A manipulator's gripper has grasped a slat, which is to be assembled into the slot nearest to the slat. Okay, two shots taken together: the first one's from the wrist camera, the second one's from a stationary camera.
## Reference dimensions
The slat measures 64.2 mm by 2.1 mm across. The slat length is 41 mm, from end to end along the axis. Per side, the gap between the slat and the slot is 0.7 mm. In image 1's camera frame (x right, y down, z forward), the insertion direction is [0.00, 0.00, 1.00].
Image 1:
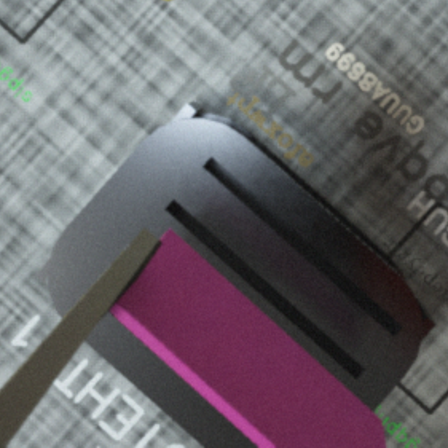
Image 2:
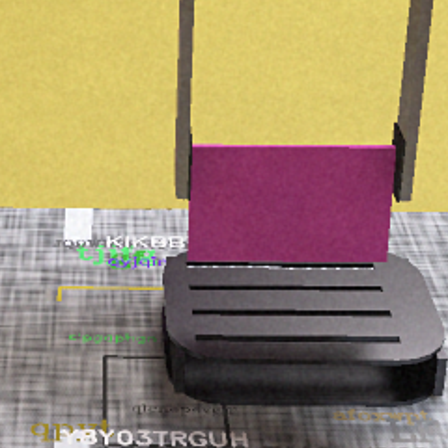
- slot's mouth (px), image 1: [265, 289]
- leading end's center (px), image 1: [272, 327]
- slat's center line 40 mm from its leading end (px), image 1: [257, 434]
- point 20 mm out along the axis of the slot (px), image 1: [262, 318]
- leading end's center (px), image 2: [286, 260]
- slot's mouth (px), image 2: [291, 312]
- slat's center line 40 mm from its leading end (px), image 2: [292, 148]
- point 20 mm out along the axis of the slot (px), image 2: [295, 261]
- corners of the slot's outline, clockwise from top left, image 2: [191, 309], [389, 310], [392, 316], [192, 315]
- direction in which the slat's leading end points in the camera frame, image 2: [0.01, 0.94, 0.34]
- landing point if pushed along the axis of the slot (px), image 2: [282, 313]
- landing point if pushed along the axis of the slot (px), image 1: [274, 295]
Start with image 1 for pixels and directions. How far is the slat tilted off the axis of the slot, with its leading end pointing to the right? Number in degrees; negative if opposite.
2
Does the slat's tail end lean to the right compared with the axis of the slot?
no
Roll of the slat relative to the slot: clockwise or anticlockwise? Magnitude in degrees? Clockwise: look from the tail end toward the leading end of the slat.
clockwise, 1°
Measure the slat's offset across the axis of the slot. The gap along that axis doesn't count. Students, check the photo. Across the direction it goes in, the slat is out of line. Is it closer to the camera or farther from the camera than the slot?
Farther
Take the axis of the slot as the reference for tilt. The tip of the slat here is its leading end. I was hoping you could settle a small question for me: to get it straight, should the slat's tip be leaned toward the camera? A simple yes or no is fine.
No
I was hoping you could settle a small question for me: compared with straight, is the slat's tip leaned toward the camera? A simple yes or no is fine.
Yes
